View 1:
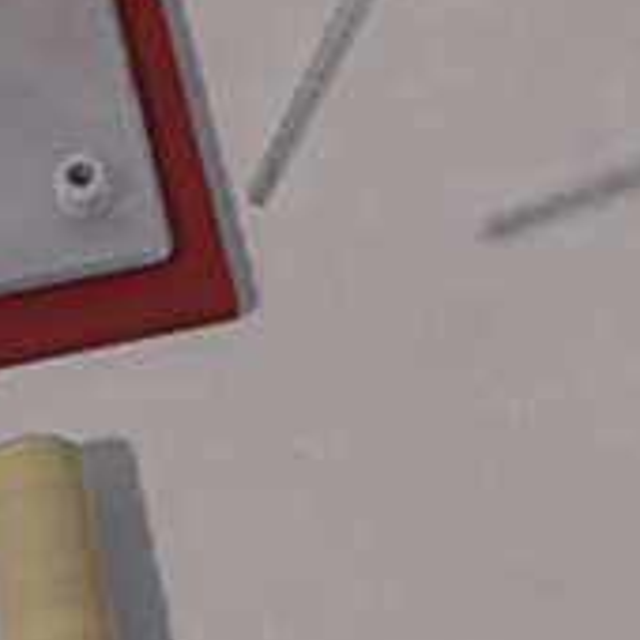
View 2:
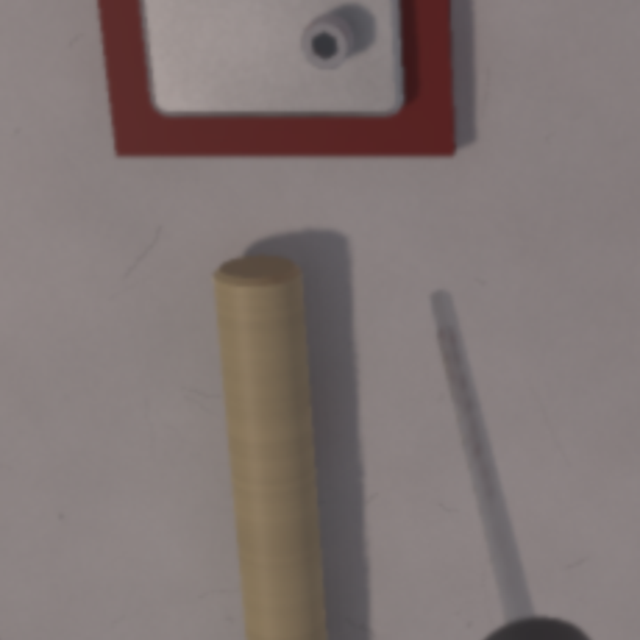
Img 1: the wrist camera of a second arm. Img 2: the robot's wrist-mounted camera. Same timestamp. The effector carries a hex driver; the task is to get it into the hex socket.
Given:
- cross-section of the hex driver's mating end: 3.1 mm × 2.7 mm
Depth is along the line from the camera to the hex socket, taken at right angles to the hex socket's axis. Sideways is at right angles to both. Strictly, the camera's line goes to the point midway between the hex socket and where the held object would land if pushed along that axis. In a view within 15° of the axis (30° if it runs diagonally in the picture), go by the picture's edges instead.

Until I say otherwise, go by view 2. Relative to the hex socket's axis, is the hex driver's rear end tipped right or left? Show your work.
Tip at [440, 298]
50 mm back along its center line: [494, 514]
If it were straight, that would be at [401, 454]
The difference has a component of 111.5 px right
At about 9.5 px/mm, that's 111.5 / 9.5 = 11.7 mm
Its rear end leans asin(11.7 / 50) = 14° that way, so its tip points left
Final answer: Right
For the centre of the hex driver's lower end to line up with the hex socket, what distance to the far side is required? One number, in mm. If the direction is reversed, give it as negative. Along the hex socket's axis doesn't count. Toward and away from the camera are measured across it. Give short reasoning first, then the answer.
View 2: tip at [440, 298], hex socket at [324, 45]
View 1: tip at [259, 195], hex socket at [81, 175]
Let g be the gap along the axis, d the offset away from view 2's camera, and s the offset to the right in view 2
s ≈ 26.4 mm
In view 2 it looks 17.4 mm out along the axis: 0.24 g + 0.95 d - 0.2 s = 17.4
In view 1 it looks -4.5 mm out along the axis: 0.53 g - 0.8 d - 0.28 s = -4.5
Solving: g = 30.0 mm, d = 16.3 mm
Final answer: -16.3
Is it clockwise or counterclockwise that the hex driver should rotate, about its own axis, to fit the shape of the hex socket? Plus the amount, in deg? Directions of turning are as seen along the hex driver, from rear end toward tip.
Can't tell exactly from this view: somewhere between 14 degrees clockwise and 15 degrees counterclockwise. A closer look or another angle would help.
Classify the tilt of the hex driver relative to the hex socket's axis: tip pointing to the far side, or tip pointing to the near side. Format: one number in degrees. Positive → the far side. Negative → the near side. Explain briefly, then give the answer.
Tip at [440, 298]
50 mm back along its center line: [494, 514]
If it were straight, that would be at [401, 454]
The difference has a component of 25.4 px to the far side
At about 8.67 px/mm, that's 25.4 / 8.67 = 2.9 mm
Its rear end leans asin(2.9 / 50) = 3° that way, so its tip points to the near side
Final answer: -3
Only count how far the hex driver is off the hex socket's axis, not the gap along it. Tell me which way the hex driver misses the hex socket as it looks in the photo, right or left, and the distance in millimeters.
Right, 26.4 millimeters
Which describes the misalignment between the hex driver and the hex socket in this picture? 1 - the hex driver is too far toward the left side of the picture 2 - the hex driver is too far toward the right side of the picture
2
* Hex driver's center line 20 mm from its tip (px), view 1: [299, 116]
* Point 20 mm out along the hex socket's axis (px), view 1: [71, 85]
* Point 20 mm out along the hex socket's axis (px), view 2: [303, 78]
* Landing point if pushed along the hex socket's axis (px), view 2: [457, 230]
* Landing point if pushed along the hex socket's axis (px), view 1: [260, 326]
